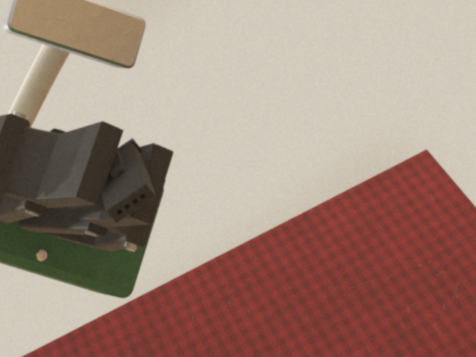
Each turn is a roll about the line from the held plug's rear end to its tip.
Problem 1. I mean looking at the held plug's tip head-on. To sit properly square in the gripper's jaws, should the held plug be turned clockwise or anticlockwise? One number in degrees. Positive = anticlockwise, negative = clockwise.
27

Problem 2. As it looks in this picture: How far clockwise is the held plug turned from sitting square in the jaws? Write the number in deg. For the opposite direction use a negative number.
27

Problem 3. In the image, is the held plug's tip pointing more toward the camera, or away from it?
toward

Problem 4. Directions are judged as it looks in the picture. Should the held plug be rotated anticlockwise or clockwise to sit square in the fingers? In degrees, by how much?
anticlockwise, 27 degrees
